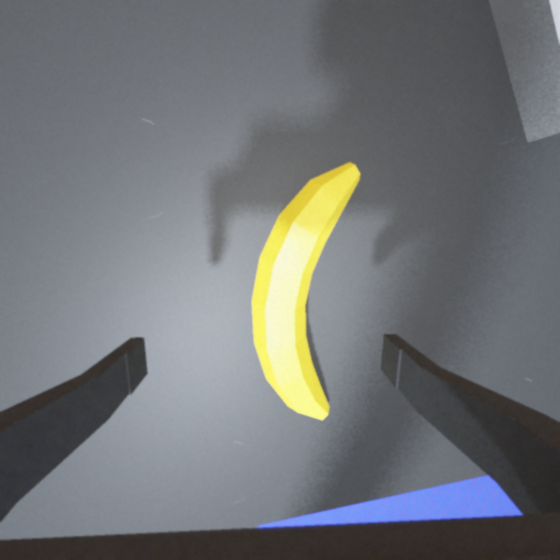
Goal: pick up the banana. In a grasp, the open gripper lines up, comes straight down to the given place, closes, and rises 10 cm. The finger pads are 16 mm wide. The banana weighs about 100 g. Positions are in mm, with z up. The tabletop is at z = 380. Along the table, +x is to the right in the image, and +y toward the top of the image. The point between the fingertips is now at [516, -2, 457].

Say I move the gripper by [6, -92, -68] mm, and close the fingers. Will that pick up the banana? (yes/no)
no

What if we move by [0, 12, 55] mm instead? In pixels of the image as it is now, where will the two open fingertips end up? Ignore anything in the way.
[30, 426] and [483, 413]

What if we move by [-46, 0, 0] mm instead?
[31, 358] and [276, 354]

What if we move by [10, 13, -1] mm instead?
[168, 324] and [405, 321]

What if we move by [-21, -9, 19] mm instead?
[65, 406] and [346, 399]

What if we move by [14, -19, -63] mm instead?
[211, 336] and [362, 334]

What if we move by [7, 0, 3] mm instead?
[161, 358] and [402, 354]

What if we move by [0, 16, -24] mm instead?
[163, 302] and [365, 300]

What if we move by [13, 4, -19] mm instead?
[189, 327] and [391, 325]
